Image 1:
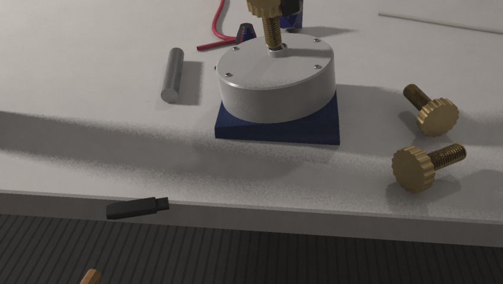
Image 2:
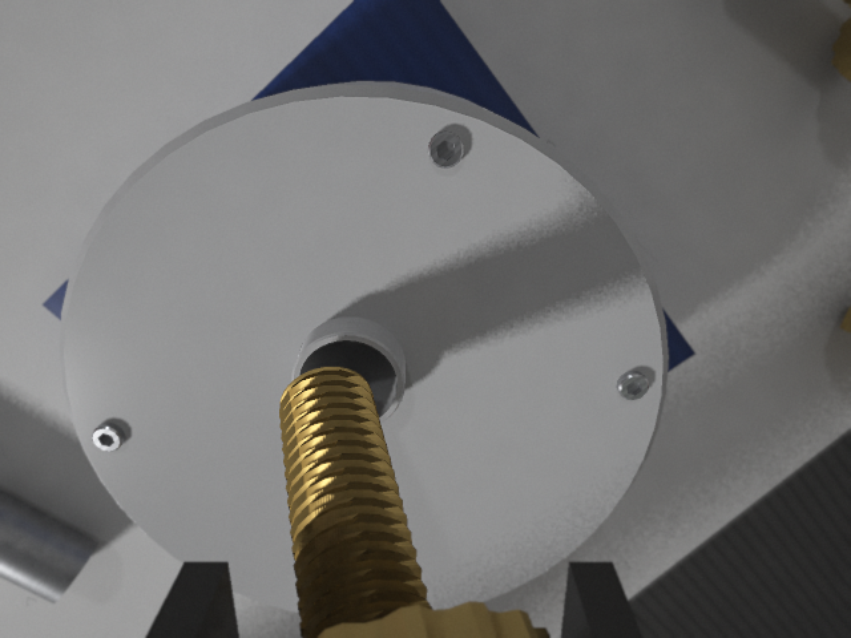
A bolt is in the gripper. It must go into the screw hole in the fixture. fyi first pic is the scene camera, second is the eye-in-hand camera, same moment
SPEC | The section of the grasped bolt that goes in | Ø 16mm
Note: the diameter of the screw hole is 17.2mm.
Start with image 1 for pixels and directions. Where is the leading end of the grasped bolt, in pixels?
x=273, y=42
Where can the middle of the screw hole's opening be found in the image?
x=277, y=46
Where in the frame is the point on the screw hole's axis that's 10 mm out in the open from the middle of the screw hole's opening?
x=276, y=37
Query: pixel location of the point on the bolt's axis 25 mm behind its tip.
x=271, y=23
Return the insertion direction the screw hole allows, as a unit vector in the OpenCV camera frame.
[0.15, 0.80, 0.58]
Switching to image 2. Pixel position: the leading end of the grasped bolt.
x=326, y=400
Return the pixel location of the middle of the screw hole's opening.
x=348, y=384
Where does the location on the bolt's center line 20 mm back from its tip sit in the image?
x=343, y=495
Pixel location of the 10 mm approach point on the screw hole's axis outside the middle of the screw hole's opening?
x=342, y=415
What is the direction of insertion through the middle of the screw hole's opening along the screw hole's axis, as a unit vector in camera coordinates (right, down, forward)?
[-0.02, -0.39, 0.92]
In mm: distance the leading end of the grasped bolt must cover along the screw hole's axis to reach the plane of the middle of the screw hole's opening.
3.9 mm
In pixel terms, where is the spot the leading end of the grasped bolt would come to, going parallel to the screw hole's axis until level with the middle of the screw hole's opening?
x=329, y=388
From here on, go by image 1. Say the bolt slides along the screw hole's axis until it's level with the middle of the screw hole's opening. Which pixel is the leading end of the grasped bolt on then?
x=274, y=46
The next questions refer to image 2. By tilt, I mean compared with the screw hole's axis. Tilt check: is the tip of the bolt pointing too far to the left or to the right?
left
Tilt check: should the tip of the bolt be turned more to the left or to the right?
right
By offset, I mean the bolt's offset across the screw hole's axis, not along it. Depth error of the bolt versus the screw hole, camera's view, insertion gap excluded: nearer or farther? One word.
farther
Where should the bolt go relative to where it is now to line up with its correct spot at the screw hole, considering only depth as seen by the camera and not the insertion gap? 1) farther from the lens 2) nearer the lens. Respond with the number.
2
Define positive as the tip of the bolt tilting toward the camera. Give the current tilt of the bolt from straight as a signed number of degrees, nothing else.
9
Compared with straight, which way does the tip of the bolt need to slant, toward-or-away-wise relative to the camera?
Away from the camera
